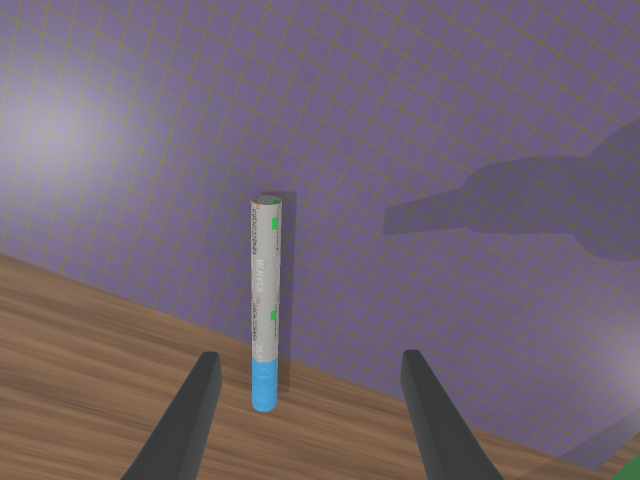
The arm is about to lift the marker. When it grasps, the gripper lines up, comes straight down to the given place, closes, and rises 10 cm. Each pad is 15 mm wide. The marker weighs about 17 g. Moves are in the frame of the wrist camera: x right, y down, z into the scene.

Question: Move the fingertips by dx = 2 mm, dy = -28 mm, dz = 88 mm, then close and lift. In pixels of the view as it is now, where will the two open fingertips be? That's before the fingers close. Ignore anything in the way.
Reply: (264, 266) and (372, 265)

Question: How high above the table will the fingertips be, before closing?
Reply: 9 mm

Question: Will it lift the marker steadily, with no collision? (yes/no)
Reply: no
